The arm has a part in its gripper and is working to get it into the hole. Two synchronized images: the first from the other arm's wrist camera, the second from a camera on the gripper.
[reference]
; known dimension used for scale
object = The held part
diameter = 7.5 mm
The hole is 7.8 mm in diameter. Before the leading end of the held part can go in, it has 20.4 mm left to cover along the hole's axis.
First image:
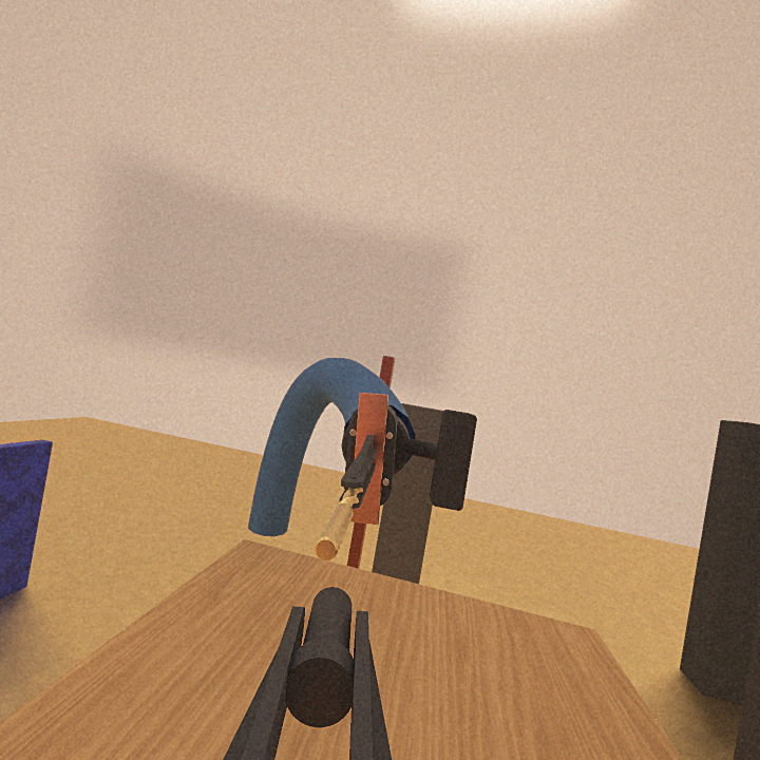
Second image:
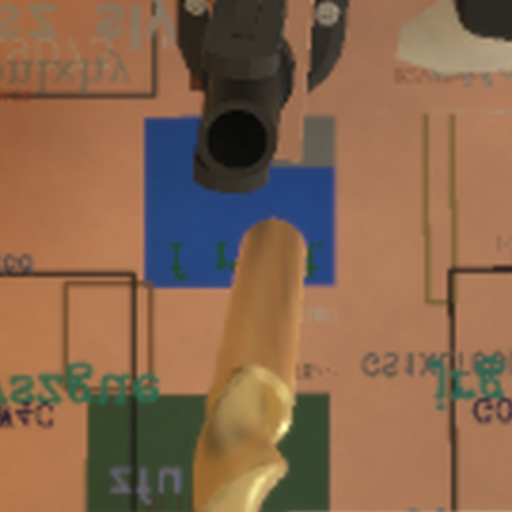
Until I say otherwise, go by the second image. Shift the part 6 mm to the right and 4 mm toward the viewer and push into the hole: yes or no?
No. That move goes the wrong way. Swing the part's rear end 6° away from the viewer, pivoting on its leading end. Shift the part 6 mm to the left and 4 mm toward the viewer. Then guide it straight in.
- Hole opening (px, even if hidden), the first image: (332, 606)
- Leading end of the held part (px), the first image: (325, 549)
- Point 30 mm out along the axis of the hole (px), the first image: (339, 554)
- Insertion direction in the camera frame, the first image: [0.01, 0.01, -1.00]
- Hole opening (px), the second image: (237, 139)
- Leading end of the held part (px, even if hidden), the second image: (273, 249)
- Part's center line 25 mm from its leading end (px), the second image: (258, 345)
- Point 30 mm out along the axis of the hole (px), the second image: (218, 250)
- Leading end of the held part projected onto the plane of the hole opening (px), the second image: (279, 175)
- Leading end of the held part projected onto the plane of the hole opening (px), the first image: (317, 583)
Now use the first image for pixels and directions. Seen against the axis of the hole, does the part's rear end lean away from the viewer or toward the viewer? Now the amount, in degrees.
Away, 1°
